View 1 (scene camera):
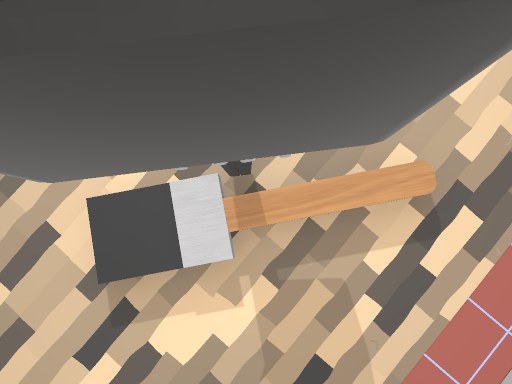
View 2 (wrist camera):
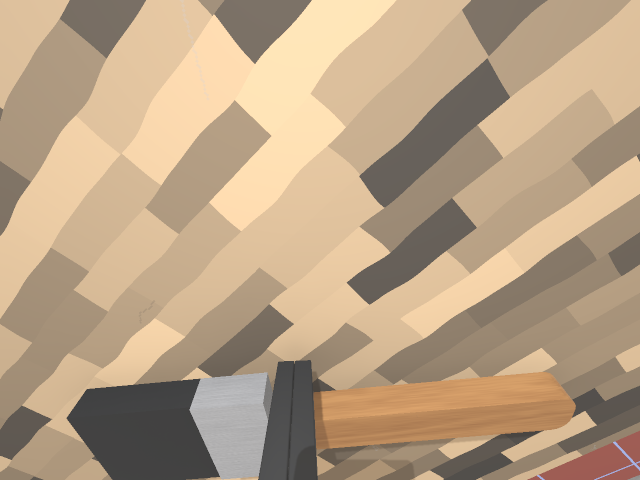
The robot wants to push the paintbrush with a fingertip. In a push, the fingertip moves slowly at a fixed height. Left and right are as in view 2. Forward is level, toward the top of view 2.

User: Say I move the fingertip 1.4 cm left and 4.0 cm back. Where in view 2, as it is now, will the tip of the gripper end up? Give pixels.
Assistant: [265, 444]

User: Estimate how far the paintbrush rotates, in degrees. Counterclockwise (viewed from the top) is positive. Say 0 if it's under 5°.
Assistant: 0
